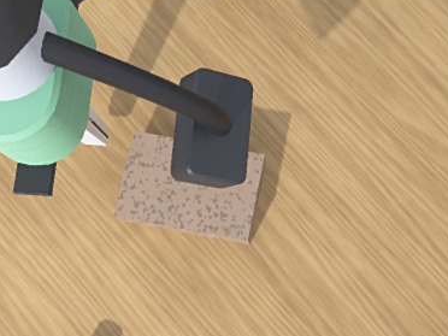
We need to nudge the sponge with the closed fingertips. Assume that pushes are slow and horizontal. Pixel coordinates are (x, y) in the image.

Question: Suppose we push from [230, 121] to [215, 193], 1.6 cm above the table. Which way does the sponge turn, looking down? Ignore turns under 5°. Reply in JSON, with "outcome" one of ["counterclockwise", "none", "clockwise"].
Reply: {"outcome": "clockwise"}
